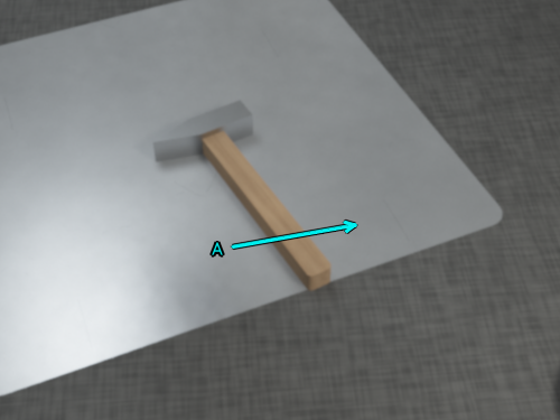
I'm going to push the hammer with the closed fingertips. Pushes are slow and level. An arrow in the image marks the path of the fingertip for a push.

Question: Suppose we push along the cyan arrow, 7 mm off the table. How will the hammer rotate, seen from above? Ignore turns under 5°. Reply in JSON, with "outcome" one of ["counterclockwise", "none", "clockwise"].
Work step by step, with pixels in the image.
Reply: The push goes from (233, 246) to (354, 225).
In the image, it goes mostly right.
The center of mass is at (216, 139).
The push's line passes below the center of mass.
Pushing right, below the center of mass, turns it counterclockwise.
Answer: {"outcome": "counterclockwise"}
